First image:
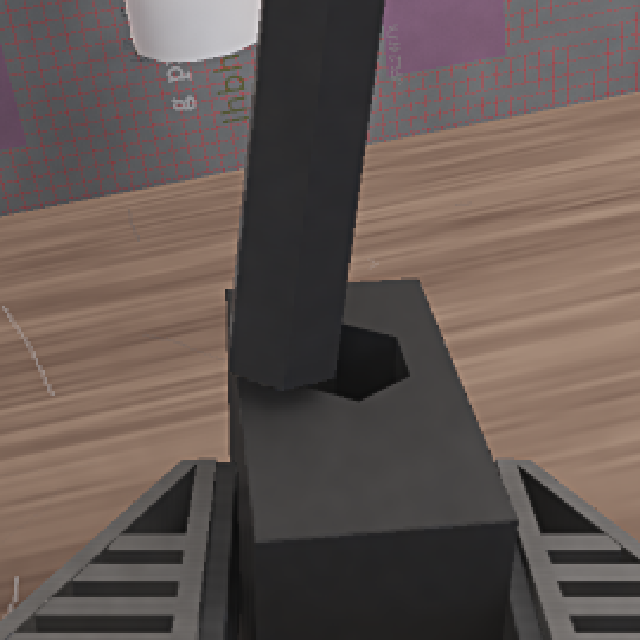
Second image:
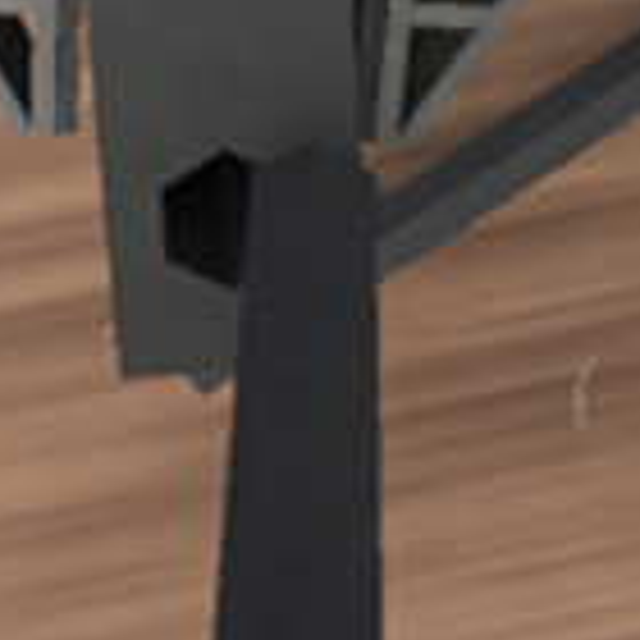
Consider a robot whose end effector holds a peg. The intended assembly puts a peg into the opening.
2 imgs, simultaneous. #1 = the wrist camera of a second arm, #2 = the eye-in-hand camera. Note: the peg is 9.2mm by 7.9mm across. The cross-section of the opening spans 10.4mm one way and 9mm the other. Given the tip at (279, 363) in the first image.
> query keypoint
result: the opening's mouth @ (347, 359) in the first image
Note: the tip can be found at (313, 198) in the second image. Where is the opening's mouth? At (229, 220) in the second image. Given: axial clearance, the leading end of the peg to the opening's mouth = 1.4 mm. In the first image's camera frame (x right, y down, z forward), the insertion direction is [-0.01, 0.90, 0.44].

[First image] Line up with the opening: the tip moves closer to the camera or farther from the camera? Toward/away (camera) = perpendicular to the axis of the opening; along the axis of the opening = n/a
farther
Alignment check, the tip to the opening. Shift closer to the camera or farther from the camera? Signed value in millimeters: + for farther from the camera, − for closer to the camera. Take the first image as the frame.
+3
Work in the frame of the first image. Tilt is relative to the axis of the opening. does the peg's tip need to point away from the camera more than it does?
yes
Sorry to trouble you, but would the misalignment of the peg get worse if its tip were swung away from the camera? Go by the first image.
No
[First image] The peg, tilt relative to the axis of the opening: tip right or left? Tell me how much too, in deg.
left, 5.4°
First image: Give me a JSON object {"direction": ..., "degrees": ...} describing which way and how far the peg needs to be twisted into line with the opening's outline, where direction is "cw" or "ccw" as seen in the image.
{"direction": "ccw", "degrees": 3.8}
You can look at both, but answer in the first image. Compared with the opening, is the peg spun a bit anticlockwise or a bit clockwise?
clockwise
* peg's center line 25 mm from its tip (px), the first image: (316, 41)
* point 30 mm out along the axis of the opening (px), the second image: (259, 450)
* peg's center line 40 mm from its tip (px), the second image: (299, 616)
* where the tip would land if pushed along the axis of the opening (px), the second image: (311, 189)
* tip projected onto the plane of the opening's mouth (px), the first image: (279, 378)
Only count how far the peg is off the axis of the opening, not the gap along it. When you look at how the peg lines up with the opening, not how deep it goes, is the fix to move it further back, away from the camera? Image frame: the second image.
Yes
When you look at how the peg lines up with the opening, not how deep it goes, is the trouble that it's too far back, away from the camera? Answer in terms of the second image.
No
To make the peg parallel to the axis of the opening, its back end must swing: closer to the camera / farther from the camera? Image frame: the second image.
closer
